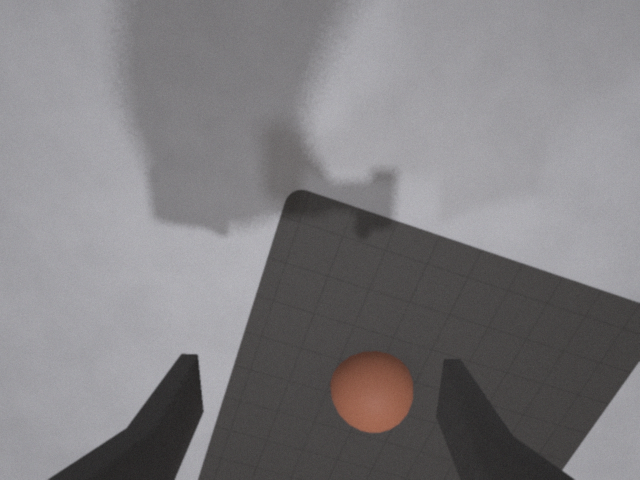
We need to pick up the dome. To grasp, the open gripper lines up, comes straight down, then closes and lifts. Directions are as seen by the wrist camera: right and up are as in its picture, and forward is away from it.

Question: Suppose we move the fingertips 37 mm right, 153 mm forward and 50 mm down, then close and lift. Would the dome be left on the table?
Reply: No

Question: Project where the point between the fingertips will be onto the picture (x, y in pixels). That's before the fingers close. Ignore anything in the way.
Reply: [370, 370]

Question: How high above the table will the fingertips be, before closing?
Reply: 5 mm

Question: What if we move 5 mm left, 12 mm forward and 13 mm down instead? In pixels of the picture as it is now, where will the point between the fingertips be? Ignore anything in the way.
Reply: [305, 409]

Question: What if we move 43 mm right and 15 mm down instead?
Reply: [451, 431]

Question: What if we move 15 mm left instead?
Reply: [272, 386]
